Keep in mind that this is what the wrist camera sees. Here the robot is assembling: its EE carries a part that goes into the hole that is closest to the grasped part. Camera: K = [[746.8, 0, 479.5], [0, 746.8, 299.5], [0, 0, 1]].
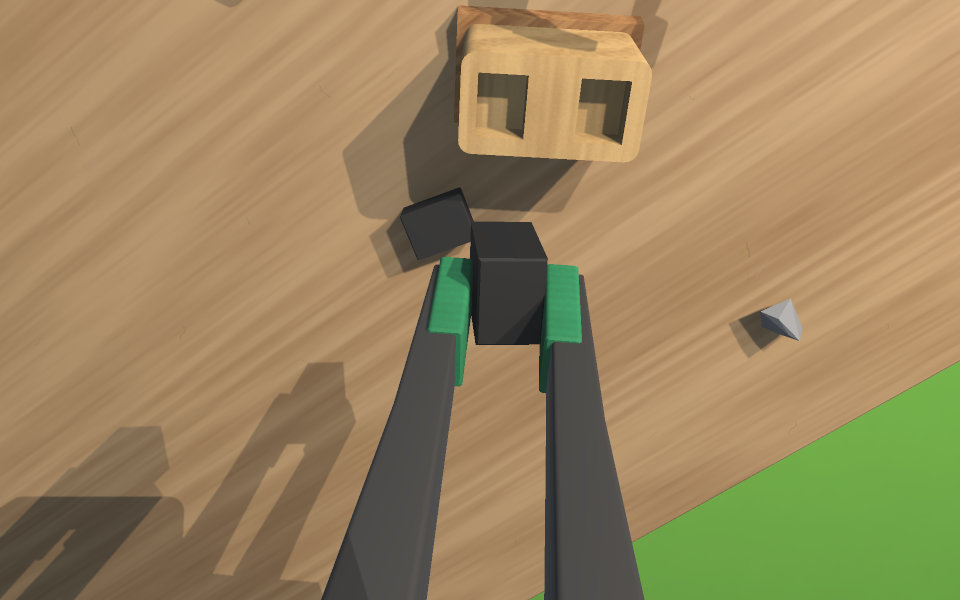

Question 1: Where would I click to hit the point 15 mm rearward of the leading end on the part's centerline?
[506, 287]
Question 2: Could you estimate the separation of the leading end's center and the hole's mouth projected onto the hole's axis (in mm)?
82.8 mm
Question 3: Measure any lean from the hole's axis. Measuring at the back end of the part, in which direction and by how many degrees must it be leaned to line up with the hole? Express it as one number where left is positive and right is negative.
+5°
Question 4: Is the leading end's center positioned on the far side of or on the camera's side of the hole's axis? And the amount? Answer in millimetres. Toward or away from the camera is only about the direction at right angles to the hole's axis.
far side, 6.1 mm
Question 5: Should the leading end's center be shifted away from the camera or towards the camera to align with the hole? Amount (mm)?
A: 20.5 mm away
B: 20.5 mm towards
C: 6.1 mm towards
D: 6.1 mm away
C
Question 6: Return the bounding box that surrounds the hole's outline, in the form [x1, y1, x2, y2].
[475, 72, 528, 139]
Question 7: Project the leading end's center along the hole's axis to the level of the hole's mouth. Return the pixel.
[497, 126]
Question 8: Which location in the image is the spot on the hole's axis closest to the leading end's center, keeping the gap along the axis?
[505, 235]
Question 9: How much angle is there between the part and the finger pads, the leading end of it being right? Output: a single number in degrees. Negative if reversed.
-8
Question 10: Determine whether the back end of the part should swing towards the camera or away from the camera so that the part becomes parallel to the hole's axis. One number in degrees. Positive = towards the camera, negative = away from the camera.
-9
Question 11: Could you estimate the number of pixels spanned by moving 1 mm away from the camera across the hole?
3.2
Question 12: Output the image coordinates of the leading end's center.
[499, 260]
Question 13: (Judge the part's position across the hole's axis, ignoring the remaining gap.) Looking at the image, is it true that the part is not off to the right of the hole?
Yes
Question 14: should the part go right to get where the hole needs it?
yes
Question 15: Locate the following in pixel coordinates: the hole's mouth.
[501, 106]
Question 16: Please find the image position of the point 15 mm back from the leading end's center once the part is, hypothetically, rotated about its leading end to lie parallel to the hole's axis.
[499, 298]
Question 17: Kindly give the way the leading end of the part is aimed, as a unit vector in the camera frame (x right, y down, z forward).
[-0.07, -0.40, 0.92]
